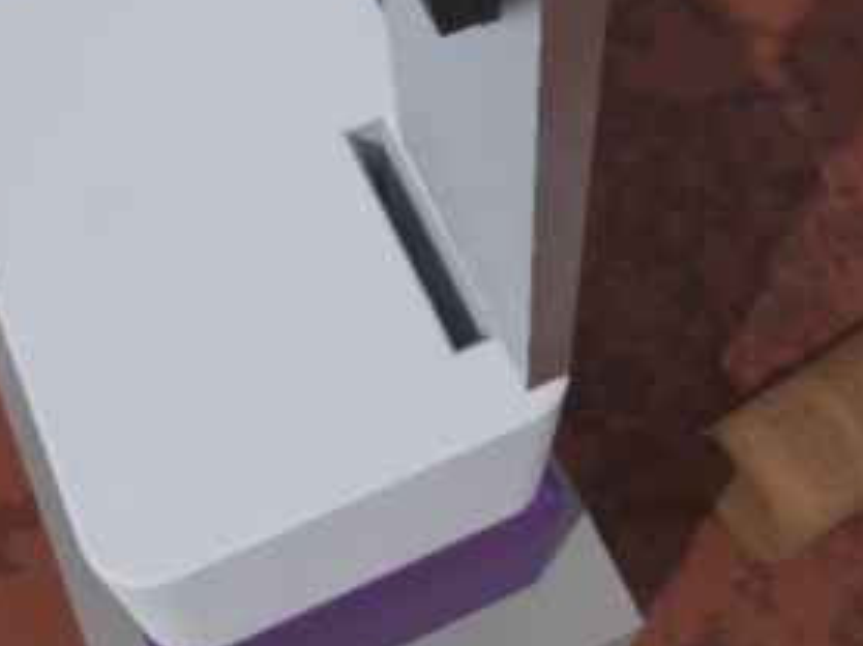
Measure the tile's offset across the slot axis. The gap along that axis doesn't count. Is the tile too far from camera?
No

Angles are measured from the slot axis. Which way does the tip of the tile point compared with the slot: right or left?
Right

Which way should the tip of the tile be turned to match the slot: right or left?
Left

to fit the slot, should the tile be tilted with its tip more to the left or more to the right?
left

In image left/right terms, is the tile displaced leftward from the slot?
No

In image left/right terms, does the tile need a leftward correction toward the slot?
Yes

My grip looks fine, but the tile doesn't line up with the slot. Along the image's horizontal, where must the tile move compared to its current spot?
To the left of it.
